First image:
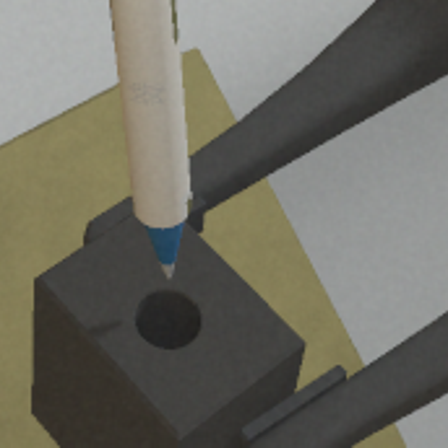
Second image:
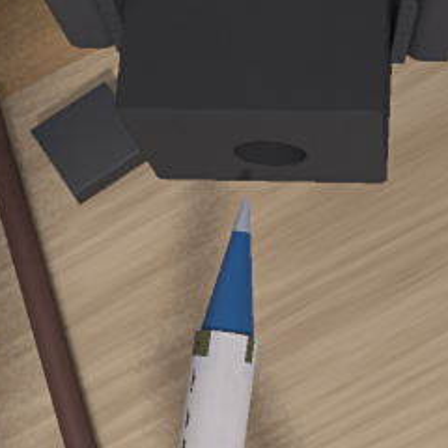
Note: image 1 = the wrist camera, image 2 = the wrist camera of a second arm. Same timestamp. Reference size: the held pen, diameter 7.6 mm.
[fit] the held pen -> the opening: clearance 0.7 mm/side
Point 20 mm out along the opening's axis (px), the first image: (177, 235)
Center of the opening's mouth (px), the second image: (269, 155)
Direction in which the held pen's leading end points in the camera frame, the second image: [0.14, -0.98, 0.13]
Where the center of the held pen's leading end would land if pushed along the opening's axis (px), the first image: (166, 300)
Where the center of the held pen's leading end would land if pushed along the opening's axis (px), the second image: (249, 150)
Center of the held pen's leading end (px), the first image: (168, 275)
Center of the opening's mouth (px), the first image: (167, 318)
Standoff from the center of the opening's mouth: 6.3 mm

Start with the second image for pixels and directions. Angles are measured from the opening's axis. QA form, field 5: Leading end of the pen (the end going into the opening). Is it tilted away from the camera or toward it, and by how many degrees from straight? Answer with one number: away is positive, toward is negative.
-5.5°

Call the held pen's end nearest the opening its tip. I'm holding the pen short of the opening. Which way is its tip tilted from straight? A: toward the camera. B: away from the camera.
A
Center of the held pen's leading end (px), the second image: (246, 199)

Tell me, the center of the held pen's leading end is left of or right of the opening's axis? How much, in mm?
Left, 2.4 mm

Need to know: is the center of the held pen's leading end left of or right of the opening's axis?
Left
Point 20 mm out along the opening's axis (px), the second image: (258, 314)

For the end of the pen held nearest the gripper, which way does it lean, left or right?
left
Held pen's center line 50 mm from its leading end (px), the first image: (145, 33)

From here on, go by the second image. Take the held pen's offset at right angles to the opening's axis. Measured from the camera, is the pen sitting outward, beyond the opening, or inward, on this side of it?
Inward

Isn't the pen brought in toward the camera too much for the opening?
Yes
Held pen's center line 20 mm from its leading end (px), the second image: (222, 364)

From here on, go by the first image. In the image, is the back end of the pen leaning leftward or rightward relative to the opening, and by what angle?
Leftward, 6.7°

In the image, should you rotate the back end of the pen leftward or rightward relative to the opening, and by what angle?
Rightward, 6.7°

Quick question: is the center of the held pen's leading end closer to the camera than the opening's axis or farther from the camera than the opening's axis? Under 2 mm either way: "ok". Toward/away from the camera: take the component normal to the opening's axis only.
Farther

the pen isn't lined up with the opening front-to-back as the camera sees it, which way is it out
back, away from the camera
